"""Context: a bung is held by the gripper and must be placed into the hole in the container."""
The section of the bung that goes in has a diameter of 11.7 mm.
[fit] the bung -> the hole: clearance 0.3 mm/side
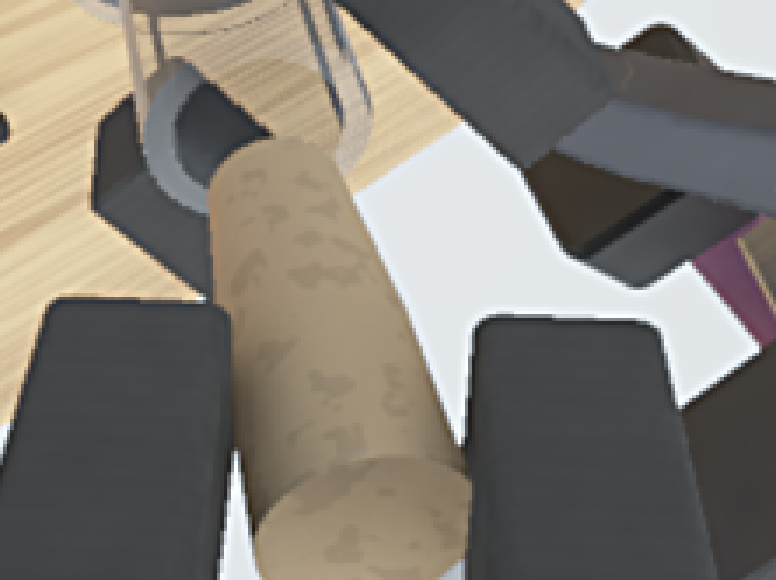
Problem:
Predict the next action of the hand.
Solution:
It's lined up and straight, so guide it straight in.
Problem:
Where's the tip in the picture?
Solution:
[275, 190]
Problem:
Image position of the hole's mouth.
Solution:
[259, 130]
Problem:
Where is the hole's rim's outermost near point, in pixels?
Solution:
[240, 63]
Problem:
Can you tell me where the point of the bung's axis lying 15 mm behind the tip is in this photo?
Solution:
[318, 352]
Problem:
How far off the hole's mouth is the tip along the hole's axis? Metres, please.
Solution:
0.0066 m
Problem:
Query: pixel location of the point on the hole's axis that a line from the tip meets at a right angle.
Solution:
[275, 190]
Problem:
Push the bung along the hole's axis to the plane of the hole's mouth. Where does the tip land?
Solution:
[259, 130]
